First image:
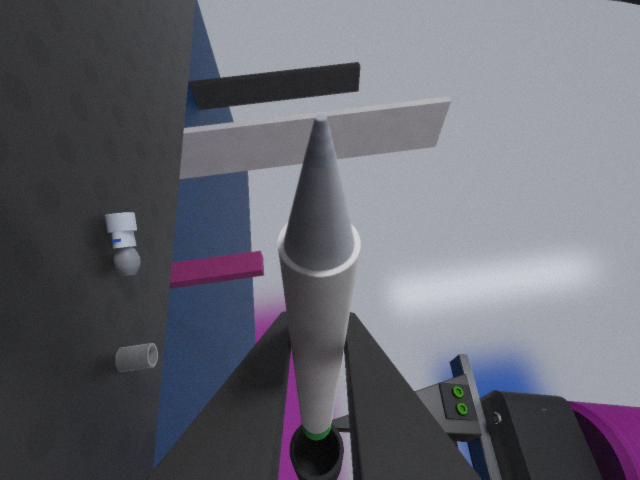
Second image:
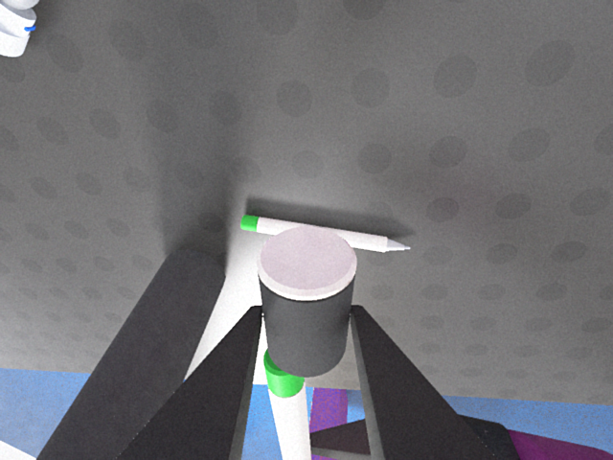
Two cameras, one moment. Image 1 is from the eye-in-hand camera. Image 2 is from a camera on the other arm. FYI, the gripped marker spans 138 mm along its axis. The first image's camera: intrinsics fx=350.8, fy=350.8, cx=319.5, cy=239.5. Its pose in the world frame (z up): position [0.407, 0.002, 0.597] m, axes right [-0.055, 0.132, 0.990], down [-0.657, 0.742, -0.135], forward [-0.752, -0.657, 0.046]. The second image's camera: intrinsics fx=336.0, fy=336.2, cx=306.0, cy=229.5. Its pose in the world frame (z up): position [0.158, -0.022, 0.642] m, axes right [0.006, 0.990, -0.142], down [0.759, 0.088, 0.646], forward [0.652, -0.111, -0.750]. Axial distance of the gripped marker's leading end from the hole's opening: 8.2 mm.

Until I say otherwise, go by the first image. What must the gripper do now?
Swing the gripped marker's back end 2° toward the top of the picture, pivoting on its leading end. Shift the gripped marker 7 mm toward the bottom of the picture. Then guide it straight in.
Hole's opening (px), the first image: [316, 448]
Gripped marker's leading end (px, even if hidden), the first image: [316, 424]
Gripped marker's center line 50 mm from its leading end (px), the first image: [317, 386]
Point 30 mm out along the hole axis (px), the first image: [314, 429]
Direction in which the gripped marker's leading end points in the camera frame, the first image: [-0.01, 0.63, 0.78]
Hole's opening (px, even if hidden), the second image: [306, 339]
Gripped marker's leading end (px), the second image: [282, 355]
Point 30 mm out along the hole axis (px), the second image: [306, 390]
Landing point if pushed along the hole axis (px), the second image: [281, 339]
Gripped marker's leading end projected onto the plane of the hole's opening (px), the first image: [316, 429]
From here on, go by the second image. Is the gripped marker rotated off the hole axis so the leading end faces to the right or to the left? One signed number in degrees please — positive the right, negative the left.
-2
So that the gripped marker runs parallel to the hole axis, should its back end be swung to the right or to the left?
Left
